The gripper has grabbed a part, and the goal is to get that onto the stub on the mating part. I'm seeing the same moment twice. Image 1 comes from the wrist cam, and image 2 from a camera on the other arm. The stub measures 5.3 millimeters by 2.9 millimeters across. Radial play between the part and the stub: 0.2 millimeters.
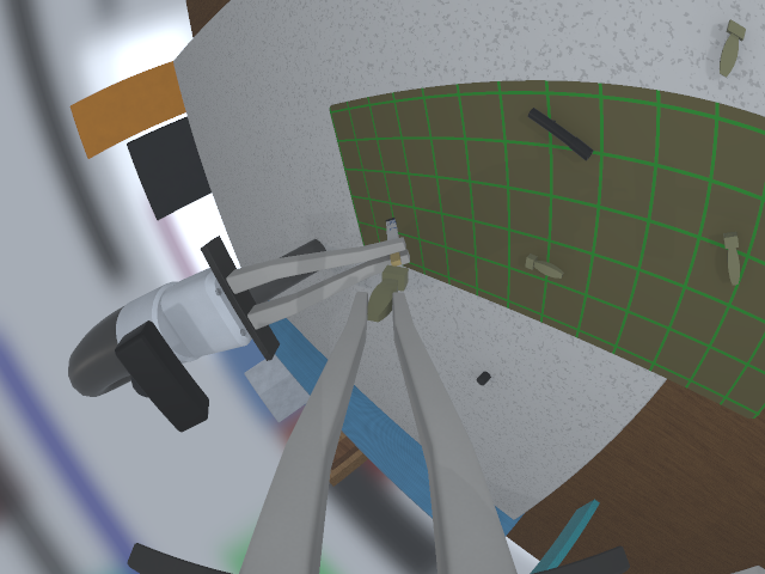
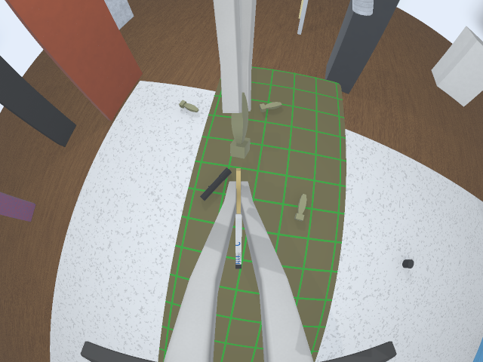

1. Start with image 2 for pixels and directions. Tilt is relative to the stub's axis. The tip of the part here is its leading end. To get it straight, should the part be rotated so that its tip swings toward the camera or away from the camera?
Toward the camera

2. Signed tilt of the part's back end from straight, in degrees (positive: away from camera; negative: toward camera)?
-19°

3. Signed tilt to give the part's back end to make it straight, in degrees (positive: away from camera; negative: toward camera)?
+19°

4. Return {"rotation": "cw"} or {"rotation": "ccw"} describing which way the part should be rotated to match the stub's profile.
{"rotation": "ccw"}

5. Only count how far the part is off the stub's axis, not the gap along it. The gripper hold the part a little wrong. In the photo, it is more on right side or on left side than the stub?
Right side

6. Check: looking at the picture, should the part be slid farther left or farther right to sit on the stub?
Farther left
